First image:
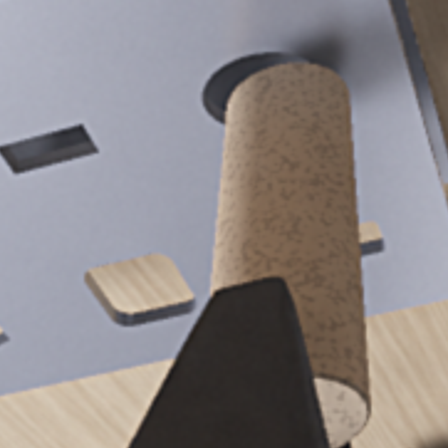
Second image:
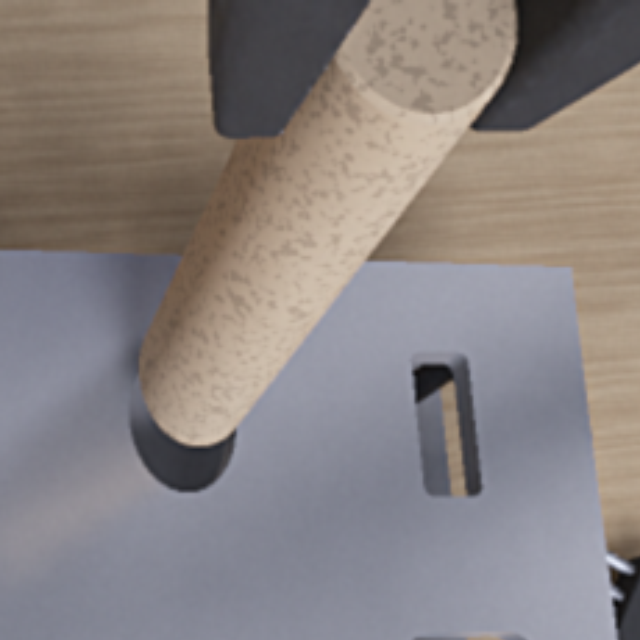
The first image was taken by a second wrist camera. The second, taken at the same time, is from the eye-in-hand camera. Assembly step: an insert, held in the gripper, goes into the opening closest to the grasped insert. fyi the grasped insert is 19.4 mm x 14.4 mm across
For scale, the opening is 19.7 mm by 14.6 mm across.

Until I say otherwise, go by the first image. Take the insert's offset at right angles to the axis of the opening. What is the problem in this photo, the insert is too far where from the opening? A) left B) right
B

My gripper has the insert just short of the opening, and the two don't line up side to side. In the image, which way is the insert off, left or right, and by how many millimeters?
Right, 4 mm

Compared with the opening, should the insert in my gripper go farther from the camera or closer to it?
It should go farther from the camera.

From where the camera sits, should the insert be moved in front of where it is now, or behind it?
behind

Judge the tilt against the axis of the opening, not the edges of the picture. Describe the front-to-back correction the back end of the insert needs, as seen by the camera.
Leaning away from the camera

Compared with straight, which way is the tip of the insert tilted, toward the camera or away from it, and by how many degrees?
Away from the camera, 7°

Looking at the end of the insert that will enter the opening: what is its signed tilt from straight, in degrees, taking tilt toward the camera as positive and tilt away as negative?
-7°
